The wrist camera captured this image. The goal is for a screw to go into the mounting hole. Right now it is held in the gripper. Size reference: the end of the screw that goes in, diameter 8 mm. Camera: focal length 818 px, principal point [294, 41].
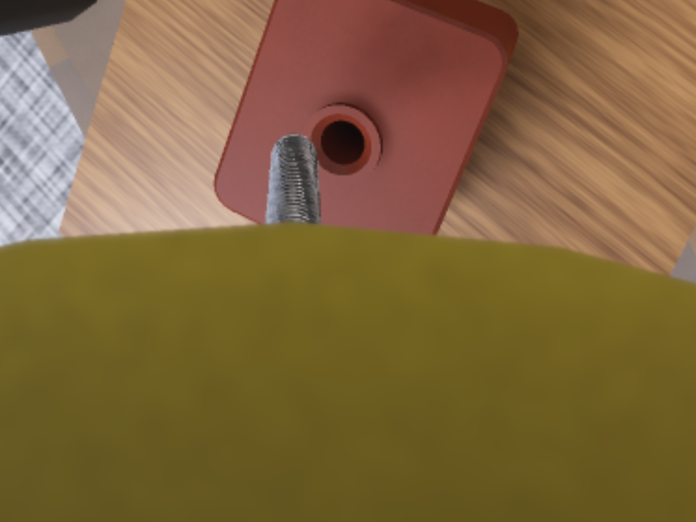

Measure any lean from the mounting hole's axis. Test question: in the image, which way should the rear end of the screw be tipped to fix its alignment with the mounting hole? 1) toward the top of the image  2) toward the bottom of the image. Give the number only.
1
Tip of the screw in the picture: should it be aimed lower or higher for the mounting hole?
lower
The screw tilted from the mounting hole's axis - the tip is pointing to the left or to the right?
left
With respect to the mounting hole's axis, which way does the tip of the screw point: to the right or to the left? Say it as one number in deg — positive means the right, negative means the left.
-17
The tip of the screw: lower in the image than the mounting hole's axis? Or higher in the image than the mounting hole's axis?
higher
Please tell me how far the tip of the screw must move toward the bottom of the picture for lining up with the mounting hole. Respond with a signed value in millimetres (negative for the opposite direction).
+2
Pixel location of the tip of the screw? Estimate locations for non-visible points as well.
[294, 154]
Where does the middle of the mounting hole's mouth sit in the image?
[340, 144]
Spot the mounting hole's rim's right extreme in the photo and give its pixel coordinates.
[362, 146]
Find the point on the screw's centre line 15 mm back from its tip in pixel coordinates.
[293, 188]
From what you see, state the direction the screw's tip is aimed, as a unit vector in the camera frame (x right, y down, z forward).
[0.01, -0.23, 0.97]
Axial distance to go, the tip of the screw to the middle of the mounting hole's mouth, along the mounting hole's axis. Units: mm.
16 mm
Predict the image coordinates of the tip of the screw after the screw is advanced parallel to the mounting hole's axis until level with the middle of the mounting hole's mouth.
[319, 131]
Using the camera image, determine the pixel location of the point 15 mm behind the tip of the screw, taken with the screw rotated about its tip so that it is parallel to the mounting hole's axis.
[265, 179]
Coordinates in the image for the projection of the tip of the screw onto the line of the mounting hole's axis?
[316, 168]
